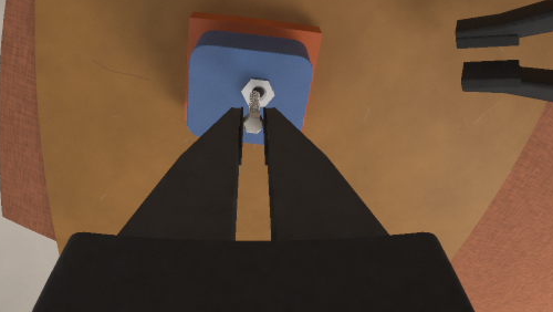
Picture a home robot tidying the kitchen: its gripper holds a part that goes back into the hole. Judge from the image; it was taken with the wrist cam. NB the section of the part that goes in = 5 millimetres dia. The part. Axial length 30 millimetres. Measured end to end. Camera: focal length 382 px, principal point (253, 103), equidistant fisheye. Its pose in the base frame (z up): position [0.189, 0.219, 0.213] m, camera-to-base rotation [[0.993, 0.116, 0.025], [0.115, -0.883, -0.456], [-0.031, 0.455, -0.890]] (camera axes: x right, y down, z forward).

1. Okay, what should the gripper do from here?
Shift the part 2 mm right and 2 mm away from the camera. Then guide it straight in.

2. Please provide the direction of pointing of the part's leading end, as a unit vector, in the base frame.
[0.00, -0.02, -1.00]

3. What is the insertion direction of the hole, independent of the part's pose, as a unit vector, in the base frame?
[0.00, 0.00, -1.00]

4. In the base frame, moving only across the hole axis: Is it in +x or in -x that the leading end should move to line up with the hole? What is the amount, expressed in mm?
+x, 2 mm

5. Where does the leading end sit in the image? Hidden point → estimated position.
(254, 95)

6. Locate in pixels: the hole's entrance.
(258, 93)

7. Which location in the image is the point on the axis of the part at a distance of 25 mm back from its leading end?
(253, 119)

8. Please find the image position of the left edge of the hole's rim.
(251, 93)

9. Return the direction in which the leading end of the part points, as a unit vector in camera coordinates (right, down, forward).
[0.03, -0.44, 0.90]

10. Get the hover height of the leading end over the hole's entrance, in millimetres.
6 mm

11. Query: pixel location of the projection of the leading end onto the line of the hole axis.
(257, 99)

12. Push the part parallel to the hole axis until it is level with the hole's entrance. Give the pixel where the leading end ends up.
(255, 89)

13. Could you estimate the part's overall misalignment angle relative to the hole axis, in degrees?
1°
